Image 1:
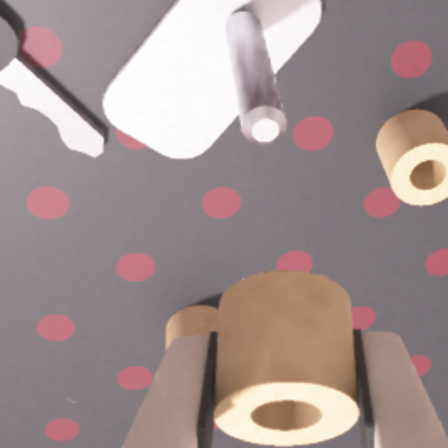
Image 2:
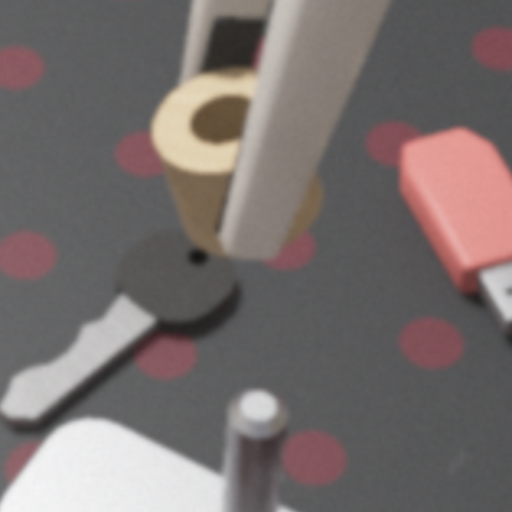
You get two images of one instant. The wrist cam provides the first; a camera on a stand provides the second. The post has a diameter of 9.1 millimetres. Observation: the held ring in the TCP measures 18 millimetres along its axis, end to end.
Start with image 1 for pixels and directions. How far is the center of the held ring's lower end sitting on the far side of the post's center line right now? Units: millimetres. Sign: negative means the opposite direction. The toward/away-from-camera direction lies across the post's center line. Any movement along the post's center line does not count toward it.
2
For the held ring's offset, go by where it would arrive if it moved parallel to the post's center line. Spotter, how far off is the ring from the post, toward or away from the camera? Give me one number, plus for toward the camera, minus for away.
-2 mm
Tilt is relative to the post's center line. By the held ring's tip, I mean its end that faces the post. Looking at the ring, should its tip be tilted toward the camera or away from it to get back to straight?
away
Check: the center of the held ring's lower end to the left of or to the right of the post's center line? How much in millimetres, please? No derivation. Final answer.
3 mm left
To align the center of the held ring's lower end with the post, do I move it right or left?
Right
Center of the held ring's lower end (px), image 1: [285, 305]
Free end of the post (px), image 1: [265, 130]
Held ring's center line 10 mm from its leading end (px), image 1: [285, 365]
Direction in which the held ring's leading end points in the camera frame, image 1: [-0.02, -0.73, 0.68]
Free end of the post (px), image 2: [258, 406]
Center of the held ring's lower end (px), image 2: [252, 206]
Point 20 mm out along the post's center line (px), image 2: [266, 326]
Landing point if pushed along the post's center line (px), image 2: [237, 396]
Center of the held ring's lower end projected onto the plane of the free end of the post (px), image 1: [254, 143]
